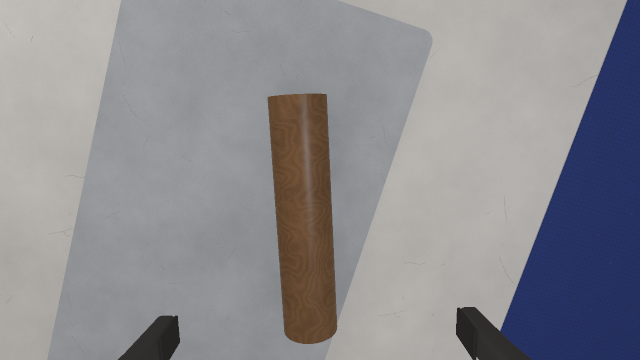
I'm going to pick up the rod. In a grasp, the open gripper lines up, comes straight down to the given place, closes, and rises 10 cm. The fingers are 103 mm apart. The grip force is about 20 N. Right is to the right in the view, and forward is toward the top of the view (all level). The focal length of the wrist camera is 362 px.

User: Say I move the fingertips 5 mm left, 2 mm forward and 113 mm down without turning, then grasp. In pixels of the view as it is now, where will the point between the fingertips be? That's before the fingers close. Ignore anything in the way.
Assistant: (309, 229)

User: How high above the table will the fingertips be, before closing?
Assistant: 22 mm

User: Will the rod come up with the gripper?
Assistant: Yes.

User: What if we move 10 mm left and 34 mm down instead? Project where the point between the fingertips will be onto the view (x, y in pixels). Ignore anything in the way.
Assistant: (295, 283)
